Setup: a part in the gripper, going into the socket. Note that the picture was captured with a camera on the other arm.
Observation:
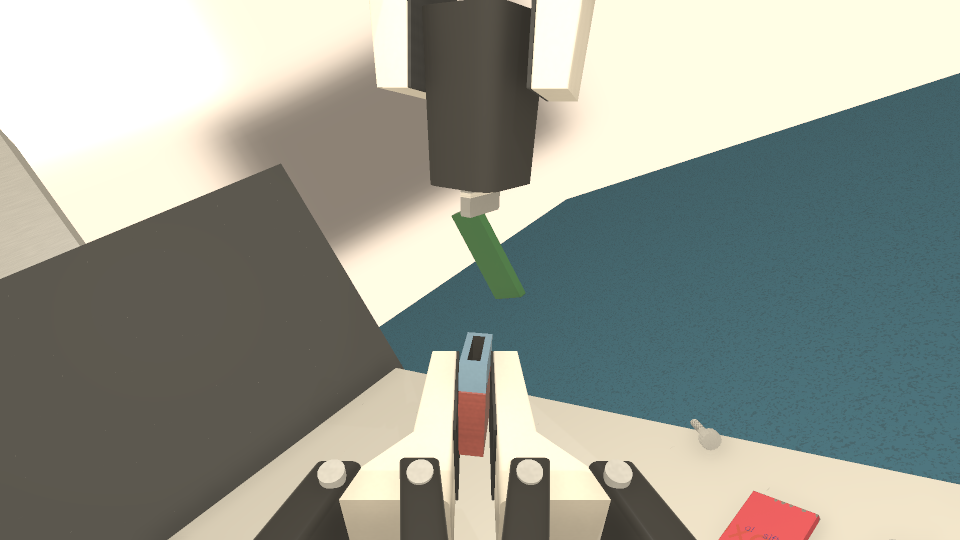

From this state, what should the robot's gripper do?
Turn the part 28° anticlockwise, as seen from its tail end. Then guide it straight in.
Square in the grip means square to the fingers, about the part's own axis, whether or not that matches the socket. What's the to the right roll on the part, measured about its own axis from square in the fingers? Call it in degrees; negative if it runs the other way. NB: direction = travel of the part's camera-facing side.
-19
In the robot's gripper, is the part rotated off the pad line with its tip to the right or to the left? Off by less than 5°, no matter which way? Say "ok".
ok
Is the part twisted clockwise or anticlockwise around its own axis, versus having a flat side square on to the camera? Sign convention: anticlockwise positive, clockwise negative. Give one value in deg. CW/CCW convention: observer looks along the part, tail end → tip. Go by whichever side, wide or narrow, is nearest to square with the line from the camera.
-34
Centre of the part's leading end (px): (480, 212)
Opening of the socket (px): (476, 347)
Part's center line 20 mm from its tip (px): (483, 106)
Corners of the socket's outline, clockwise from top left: (473, 335), (485, 336), (480, 361), (467, 359)
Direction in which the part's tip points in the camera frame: [-0.03, 0.94, 0.34]
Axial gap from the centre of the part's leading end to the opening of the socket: 31 mm
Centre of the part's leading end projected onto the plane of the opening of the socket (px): (476, 347)
